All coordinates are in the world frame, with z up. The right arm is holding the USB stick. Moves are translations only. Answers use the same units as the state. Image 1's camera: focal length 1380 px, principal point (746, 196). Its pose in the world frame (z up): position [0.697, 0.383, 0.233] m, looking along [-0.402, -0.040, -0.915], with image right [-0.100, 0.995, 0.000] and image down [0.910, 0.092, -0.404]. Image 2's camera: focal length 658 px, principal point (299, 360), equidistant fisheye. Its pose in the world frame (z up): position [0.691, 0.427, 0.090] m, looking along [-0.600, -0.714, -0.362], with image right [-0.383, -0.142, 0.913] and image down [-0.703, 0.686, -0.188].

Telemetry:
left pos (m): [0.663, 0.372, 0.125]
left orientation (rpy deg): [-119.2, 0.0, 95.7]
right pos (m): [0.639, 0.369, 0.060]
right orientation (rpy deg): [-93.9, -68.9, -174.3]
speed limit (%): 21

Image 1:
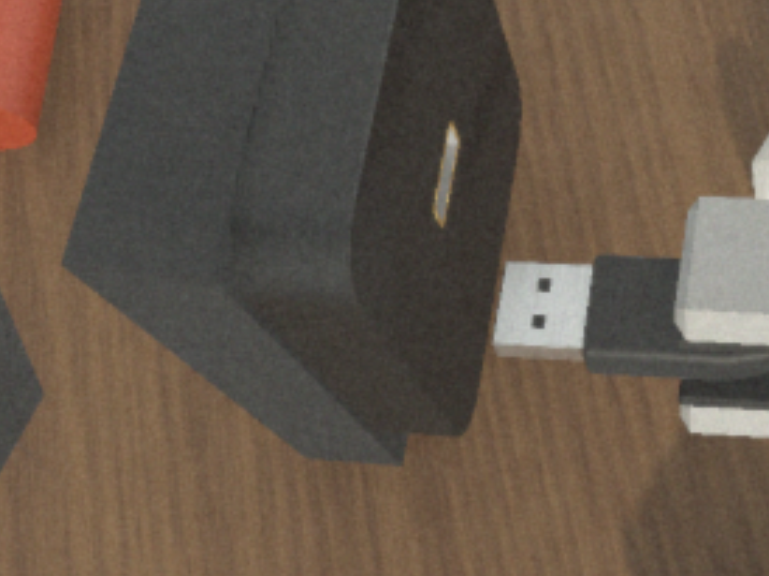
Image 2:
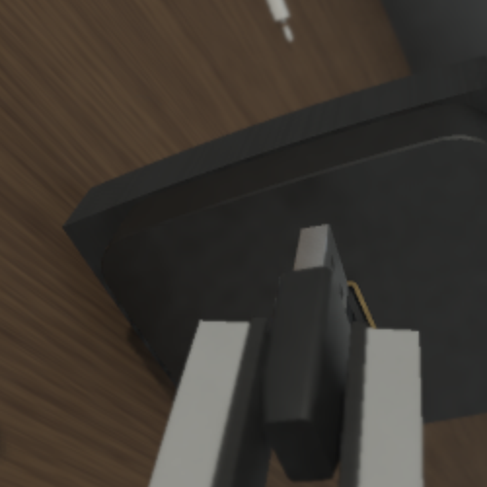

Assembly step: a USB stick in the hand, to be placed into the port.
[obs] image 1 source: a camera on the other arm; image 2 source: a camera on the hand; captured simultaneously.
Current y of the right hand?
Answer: 0.369
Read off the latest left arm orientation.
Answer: [-119.2, 0.0, 95.7]
